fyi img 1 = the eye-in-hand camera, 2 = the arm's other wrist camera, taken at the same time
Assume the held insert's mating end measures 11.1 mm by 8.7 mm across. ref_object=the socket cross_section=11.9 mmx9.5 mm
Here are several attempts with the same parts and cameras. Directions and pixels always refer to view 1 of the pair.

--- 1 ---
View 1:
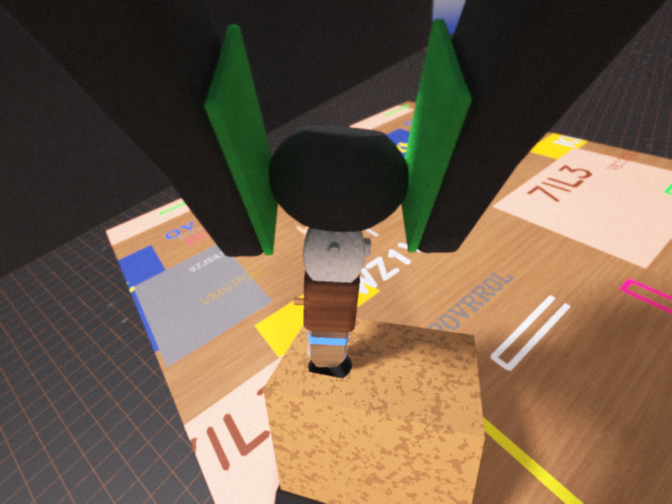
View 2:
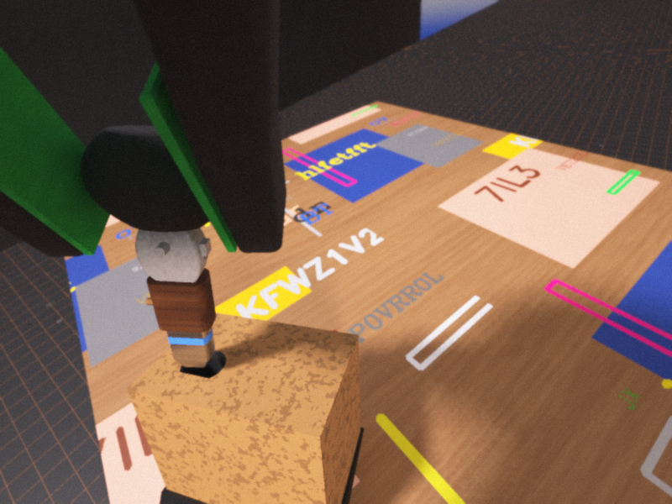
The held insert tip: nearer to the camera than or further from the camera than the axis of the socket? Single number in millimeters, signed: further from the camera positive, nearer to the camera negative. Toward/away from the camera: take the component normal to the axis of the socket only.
-1.3
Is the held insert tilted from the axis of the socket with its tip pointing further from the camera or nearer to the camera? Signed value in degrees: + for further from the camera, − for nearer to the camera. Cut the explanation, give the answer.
6
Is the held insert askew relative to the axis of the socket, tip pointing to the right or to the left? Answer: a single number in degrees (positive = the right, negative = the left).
-6
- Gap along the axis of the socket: 2.5 mm

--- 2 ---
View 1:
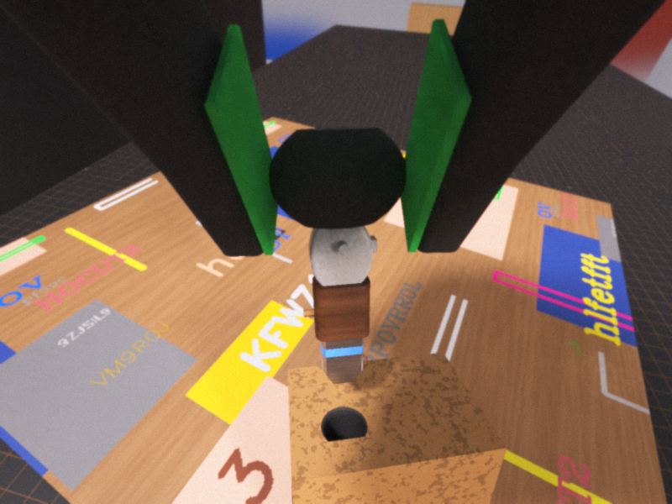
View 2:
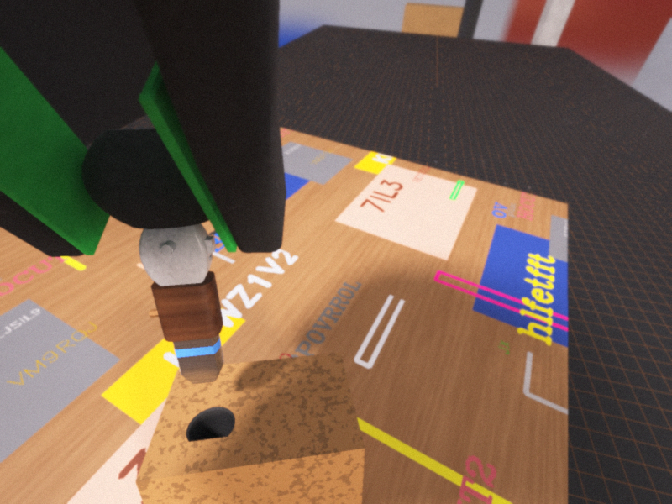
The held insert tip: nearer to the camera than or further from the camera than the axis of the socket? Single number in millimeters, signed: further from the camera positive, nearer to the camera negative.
3.3
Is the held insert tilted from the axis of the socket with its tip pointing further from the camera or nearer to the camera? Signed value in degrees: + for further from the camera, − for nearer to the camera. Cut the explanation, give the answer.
-1
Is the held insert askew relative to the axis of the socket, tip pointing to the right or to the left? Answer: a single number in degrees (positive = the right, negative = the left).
2
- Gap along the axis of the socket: 14.6 mm

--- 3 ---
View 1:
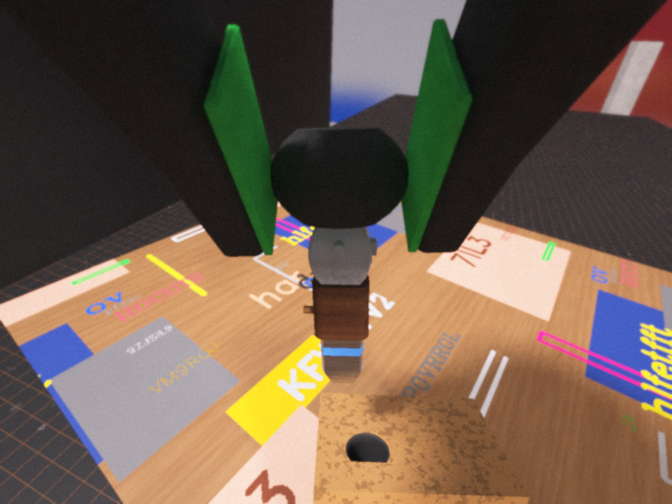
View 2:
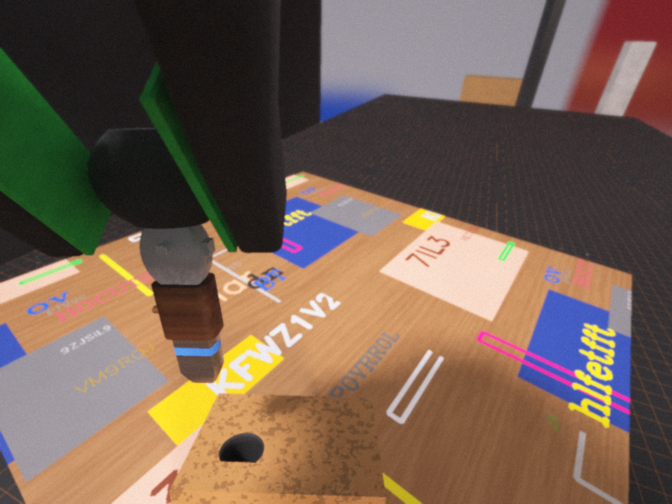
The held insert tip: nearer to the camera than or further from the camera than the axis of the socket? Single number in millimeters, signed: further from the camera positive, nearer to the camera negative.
-2.5
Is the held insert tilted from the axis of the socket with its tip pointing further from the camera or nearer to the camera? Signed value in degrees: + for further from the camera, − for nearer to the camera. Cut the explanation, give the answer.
7
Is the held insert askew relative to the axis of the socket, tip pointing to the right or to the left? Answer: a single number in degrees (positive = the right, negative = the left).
3
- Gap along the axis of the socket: 25.8 mm

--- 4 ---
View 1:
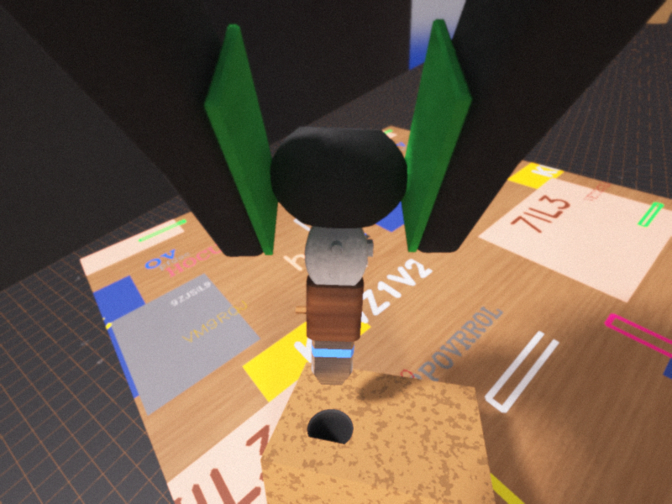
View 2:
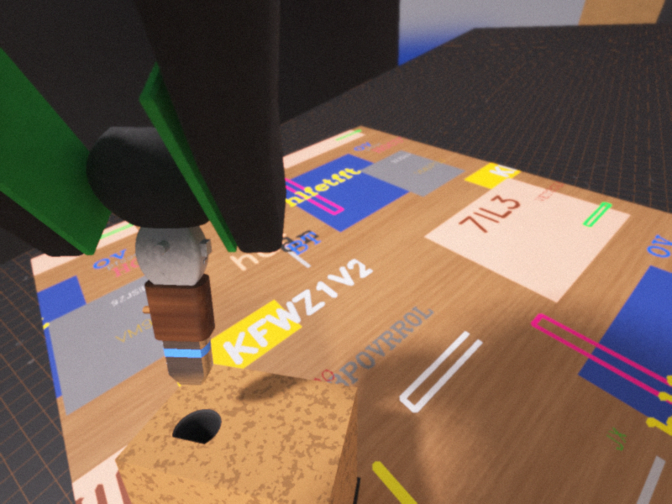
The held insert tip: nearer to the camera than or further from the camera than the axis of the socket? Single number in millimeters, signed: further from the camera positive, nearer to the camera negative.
2.3
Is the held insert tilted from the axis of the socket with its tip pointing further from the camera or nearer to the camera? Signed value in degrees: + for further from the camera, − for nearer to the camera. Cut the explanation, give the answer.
-1
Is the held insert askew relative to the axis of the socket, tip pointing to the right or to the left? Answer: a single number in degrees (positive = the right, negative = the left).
-3
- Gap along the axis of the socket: 15.2 mm

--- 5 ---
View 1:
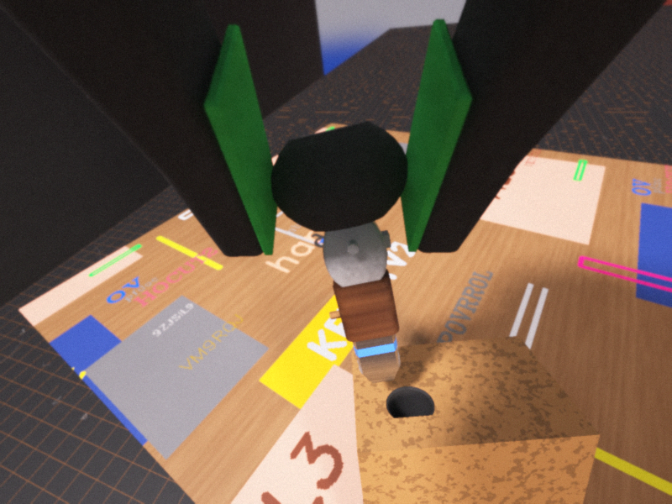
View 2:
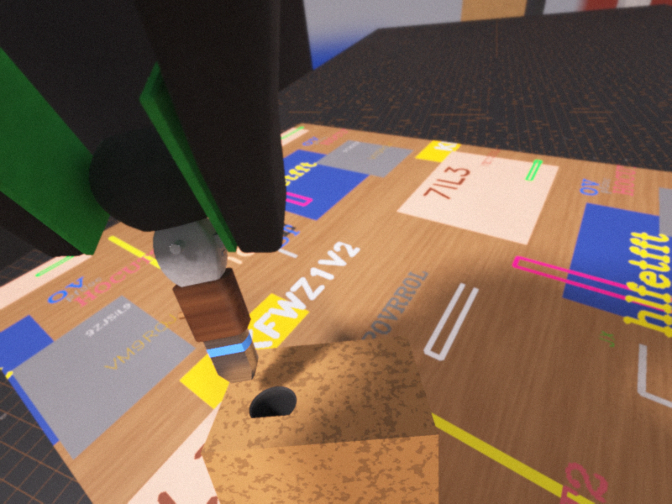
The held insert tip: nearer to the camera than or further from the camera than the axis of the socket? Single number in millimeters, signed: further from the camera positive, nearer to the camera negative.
1.0
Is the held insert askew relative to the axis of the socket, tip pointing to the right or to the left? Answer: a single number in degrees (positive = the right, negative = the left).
6
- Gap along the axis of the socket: 8.8 mm

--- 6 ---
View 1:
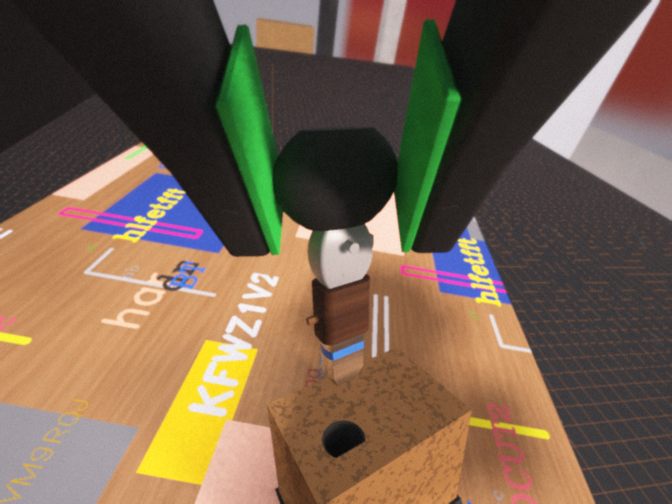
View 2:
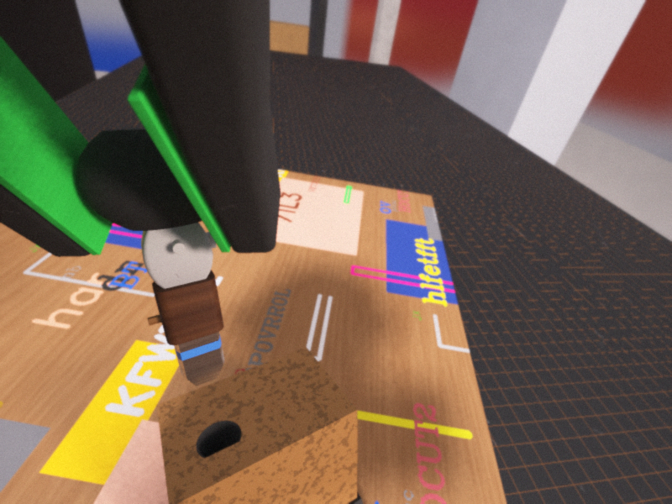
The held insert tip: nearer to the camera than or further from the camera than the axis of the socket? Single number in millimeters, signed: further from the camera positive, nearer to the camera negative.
-0.2
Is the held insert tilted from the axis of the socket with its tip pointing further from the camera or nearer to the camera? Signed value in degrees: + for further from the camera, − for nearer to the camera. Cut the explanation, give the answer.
0
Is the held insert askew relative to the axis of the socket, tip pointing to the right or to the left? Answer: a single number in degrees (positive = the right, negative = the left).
0
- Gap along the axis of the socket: 23.9 mm
